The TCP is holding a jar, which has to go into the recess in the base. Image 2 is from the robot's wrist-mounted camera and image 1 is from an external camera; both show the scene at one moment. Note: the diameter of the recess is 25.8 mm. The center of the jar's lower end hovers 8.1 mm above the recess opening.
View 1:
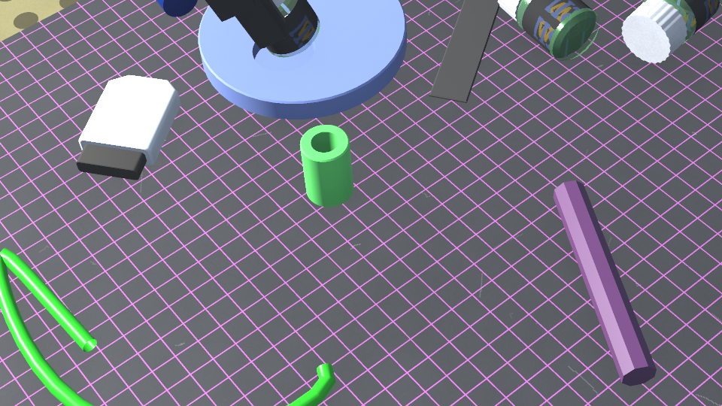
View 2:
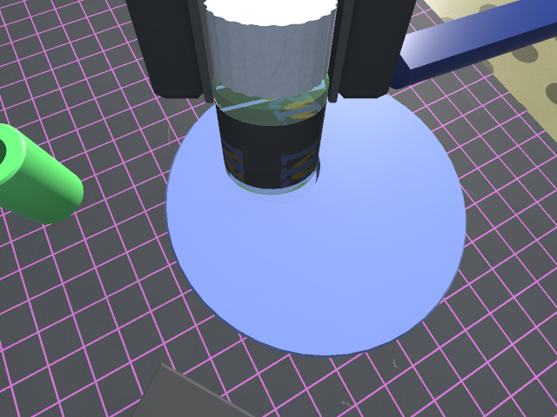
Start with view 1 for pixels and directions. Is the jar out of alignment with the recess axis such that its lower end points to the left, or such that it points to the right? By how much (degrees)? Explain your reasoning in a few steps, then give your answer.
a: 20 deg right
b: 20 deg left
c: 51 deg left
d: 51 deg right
Lower end at [294, 36]
10 mm back along its center line: [284, 20]
If it were straight, that would be at [292, 17]
The difference has a component of 8.8 px to the left
At about 2.52 px/mm, that's 8.8 / 2.52 = 3.5 mm
Its rear end leans asin(3.5 / 10) = 20° that way, so its lower end points to the right
=> a
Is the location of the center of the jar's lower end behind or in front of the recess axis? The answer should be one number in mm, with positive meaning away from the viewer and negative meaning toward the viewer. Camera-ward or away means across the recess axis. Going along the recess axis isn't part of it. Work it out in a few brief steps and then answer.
View 1: lower end at [294, 36], recess at [283, 49]
View 2: lower end at [270, 166], recess at [277, 163]
Let g be the gap along the axis, d the offset away from view 1's camera, and s the offset to the right in view 1
s ≈ 5.2 mm
In view 1 it looks 4.5 mm out along the axis: 0.73 g + 0.69 d - 0.01 s = 4.5
In view 2 it looks -1.5 mm across the axis (right is positive): 1.0 d + 0.08 s = -1.5
Solving: g = 8.0 mm, d = -1.9 mm
=> -1.9
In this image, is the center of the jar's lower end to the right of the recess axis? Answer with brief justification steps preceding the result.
Lower end at [294, 36], recess at [283, 49]
Gap along the axis ≈ 8.1 mm
Pushed straight in, it lands at [296, 50]
Its miss has a component of 12.8 px to the right
Scale that way ≈ 2.44 px/mm
Offset = 12.8 / 2.44 = 5.2 mm
=> Yes
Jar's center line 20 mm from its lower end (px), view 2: [270, 99]
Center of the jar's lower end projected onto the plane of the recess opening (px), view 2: [269, 178]
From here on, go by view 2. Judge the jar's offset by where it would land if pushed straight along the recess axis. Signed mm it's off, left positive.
1.6 mm
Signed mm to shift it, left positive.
-1.6 mm
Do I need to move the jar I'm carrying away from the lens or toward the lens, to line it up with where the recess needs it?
I need to move it away from the lens.
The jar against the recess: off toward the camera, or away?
toward the camera
